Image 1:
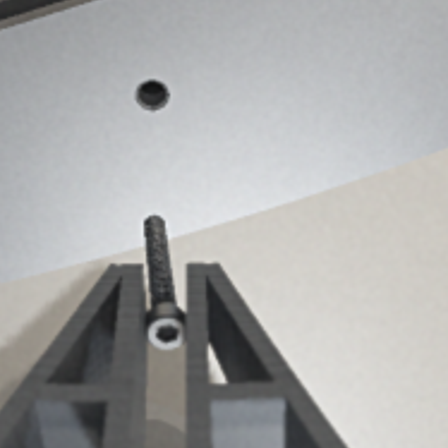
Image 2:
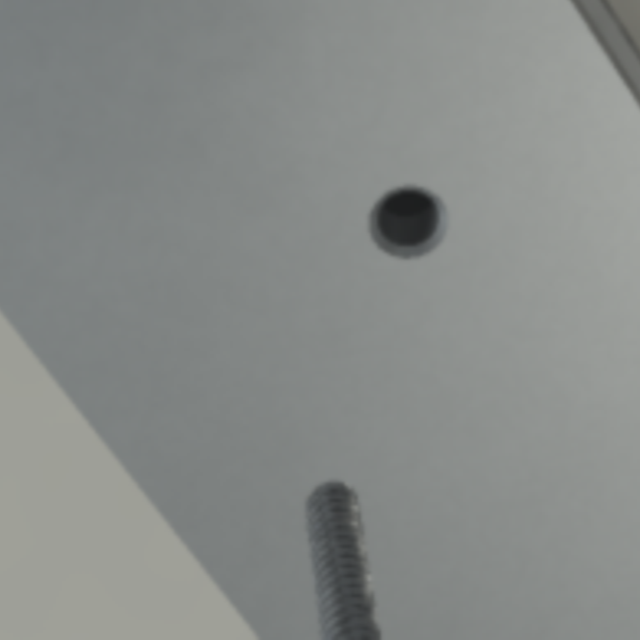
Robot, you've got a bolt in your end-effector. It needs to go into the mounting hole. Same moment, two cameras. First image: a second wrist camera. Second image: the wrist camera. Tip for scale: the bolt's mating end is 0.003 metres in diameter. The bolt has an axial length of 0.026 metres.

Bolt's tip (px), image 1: (154, 224)
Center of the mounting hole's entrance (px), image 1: (152, 95)
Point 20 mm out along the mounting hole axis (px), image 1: (152, 153)
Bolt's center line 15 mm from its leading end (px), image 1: (160, 281)
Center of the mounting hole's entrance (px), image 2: (408, 222)
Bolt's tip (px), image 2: (331, 502)
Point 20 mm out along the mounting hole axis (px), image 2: (418, 378)
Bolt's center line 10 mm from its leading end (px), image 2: (348, 622)
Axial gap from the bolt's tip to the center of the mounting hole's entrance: 30 mm
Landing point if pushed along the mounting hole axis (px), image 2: (333, 243)
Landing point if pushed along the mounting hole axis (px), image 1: (153, 125)
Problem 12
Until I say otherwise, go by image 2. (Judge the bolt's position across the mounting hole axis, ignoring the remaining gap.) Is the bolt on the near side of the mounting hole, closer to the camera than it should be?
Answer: No
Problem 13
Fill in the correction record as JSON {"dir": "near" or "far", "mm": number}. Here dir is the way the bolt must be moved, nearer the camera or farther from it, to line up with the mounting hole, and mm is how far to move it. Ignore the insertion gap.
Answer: {"dir": "near", "mm": 1}
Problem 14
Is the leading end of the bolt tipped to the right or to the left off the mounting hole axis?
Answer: Left
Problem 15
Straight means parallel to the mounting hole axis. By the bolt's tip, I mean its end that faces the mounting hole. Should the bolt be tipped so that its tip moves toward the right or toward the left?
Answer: Its tip should move toward the right.
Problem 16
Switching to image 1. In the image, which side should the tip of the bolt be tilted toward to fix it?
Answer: Right
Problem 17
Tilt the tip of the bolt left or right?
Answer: Right
